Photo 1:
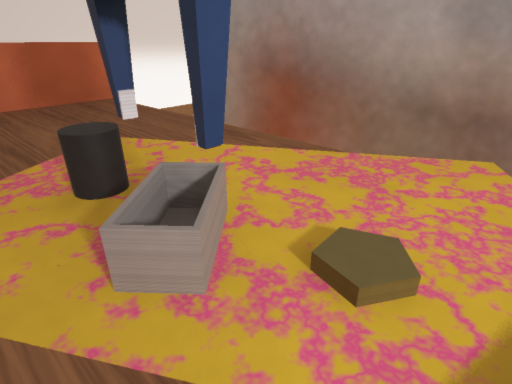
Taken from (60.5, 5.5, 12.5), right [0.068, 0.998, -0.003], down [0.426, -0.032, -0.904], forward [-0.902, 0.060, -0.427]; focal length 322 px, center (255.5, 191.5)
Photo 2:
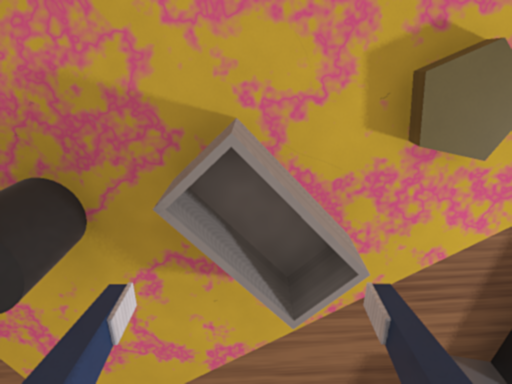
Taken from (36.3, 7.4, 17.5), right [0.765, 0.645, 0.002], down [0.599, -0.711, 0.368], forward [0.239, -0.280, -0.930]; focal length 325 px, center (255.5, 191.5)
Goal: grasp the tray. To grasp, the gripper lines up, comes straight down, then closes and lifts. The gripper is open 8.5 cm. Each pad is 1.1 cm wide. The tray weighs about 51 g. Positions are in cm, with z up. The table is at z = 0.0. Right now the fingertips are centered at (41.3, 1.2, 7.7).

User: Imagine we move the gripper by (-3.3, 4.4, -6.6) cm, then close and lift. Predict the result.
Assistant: A finger catches its edge, and pushes it aside.

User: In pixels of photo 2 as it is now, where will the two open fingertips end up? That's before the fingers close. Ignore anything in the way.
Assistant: (172, 116) and (342, 116)

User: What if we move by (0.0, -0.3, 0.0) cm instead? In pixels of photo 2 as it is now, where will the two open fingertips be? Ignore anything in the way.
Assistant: (130, 299) and (358, 299)

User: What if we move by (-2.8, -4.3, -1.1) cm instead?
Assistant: (30, 305) and (233, 305)

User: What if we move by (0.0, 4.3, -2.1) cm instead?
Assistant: (212, 191) and (428, 190)

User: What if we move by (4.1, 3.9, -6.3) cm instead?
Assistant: (278, 212) and (433, 212)

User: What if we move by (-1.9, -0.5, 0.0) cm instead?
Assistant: (83, 274) and (319, 273)

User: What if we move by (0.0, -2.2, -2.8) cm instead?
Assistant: (130, 283) and (311, 282)

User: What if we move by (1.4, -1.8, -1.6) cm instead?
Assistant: (152, 313) and (345, 312)

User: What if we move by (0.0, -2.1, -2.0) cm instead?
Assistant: (125, 292) and (315, 292)
